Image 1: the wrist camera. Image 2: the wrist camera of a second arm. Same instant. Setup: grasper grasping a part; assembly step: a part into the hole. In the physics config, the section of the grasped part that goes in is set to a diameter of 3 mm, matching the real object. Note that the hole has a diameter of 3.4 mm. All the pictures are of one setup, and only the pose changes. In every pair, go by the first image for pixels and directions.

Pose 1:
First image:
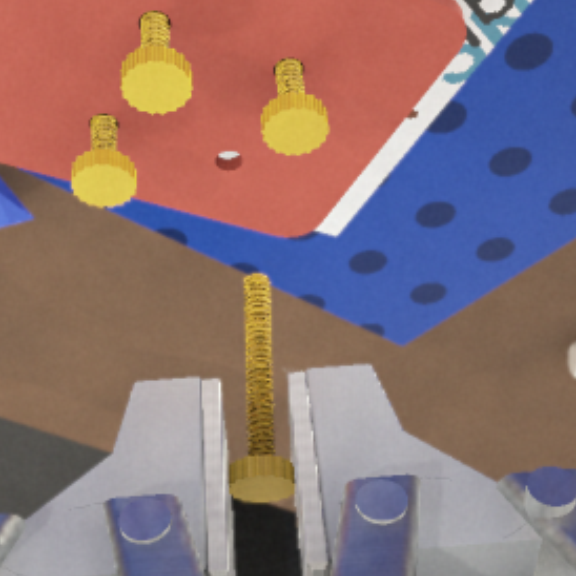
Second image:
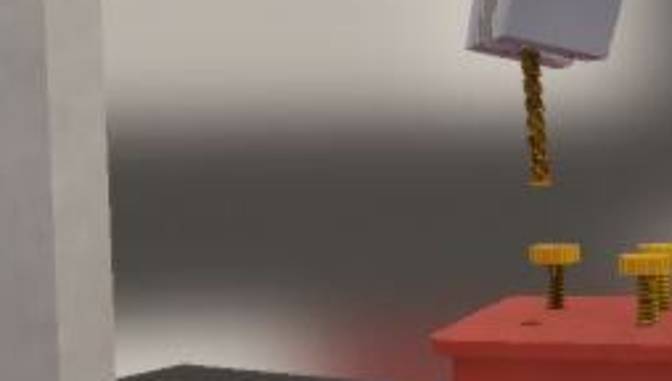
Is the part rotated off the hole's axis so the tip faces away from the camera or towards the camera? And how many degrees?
Towards, 2.9°
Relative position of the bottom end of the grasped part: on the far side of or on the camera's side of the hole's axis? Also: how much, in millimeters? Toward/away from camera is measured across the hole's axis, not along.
Camera's side, 1 mm
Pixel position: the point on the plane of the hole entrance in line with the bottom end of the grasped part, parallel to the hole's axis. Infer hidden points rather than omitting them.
[246, 152]
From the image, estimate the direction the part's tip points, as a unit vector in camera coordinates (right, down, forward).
[-0.04, -0.90, 0.44]

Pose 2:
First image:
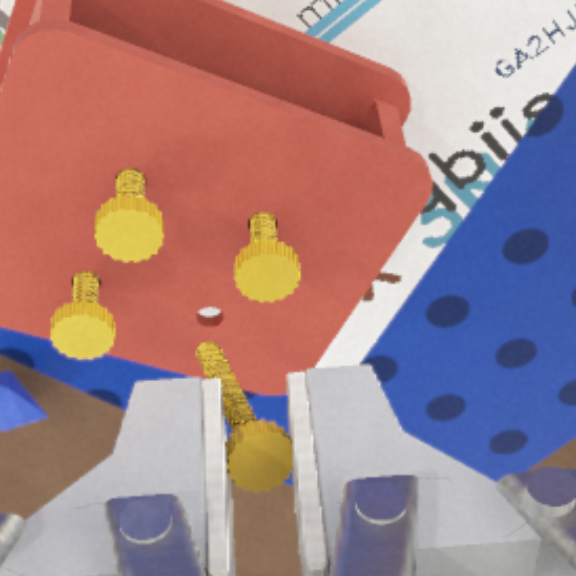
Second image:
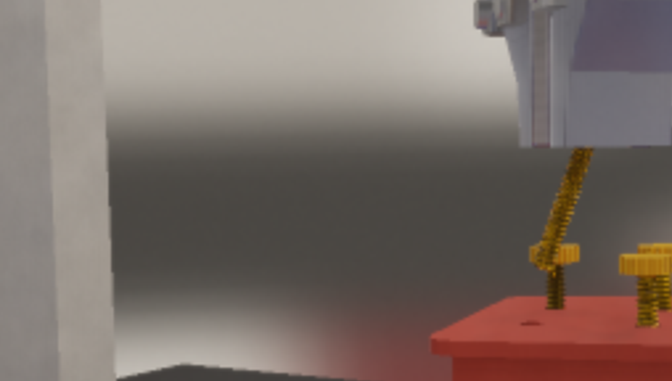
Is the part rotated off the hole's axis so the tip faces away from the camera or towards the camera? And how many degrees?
Away, 18.8°
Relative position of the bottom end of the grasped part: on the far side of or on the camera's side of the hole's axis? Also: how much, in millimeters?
Camera's side, 2 mm
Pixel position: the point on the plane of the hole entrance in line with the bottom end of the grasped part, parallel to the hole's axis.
[206, 306]
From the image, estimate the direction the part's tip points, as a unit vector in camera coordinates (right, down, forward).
[-0.28, -0.49, 0.83]

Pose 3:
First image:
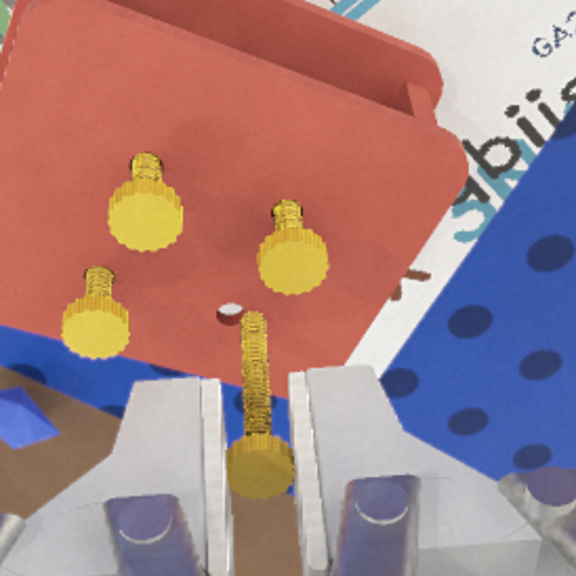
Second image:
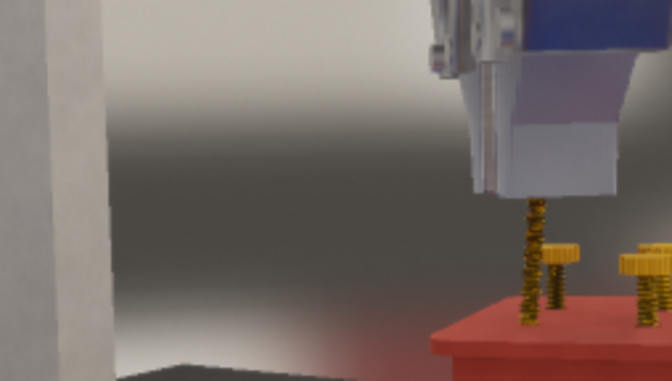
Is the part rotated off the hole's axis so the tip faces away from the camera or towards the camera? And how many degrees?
Away, 5.8°
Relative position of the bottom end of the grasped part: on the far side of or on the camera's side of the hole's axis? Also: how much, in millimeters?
Far side, 1 mm
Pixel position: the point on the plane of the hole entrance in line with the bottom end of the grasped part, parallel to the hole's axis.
[252, 319]
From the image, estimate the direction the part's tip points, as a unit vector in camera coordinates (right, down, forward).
[-0.06, -0.67, 0.74]

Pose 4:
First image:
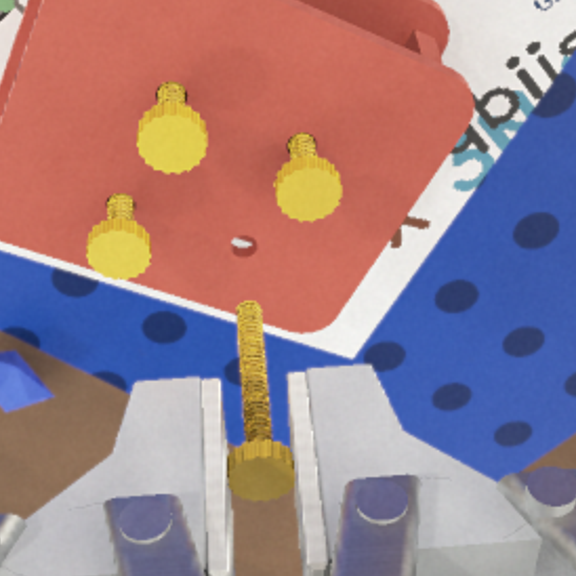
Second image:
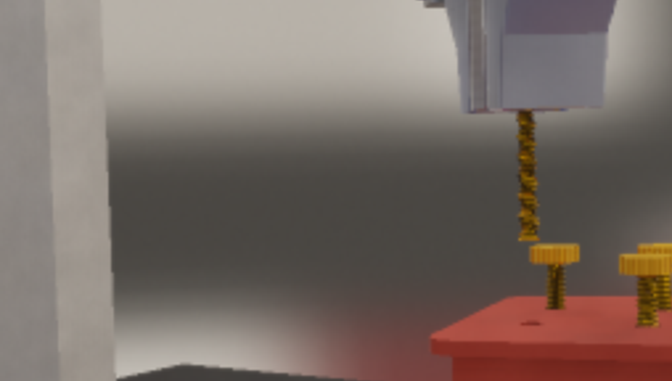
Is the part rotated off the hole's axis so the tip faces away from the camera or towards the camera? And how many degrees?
0.0°
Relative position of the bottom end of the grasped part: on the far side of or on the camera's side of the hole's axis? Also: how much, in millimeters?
0 mm
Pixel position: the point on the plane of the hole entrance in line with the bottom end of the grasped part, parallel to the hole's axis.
[243, 246]
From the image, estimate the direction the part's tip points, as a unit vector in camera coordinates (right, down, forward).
[-0.09, -0.74, 0.67]

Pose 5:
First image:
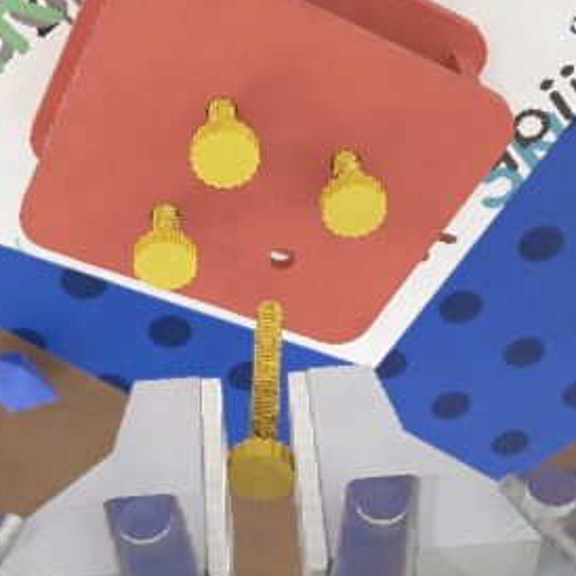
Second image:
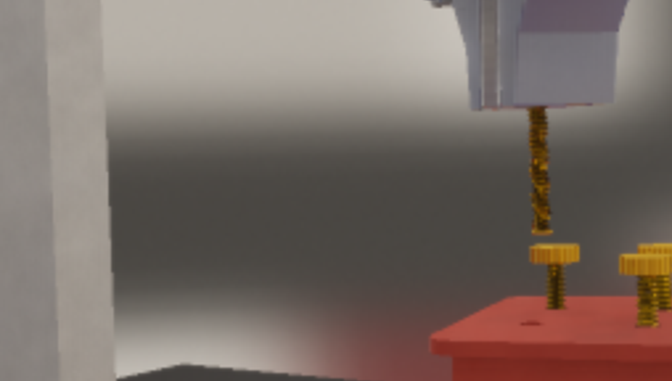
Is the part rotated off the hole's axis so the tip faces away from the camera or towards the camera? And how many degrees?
Away, 1.3°
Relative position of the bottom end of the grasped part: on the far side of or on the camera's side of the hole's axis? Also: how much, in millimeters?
Camera's side, 3 mm
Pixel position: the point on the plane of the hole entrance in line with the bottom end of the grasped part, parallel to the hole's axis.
[263, 244]
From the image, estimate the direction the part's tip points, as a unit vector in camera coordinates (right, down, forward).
[0.01, -0.73, 0.68]

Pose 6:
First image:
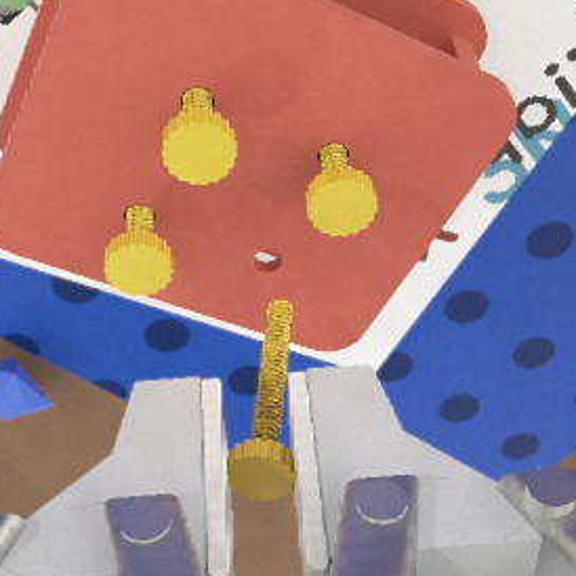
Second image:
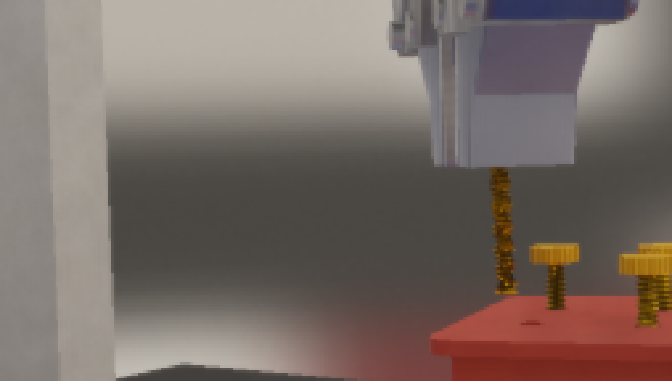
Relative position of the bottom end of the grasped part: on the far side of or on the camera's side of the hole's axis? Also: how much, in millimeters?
Far side, 4 mm
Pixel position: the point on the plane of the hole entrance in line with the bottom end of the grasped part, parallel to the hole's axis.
[278, 283]
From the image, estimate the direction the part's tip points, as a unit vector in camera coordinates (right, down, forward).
[0.06, -0.74, 0.67]
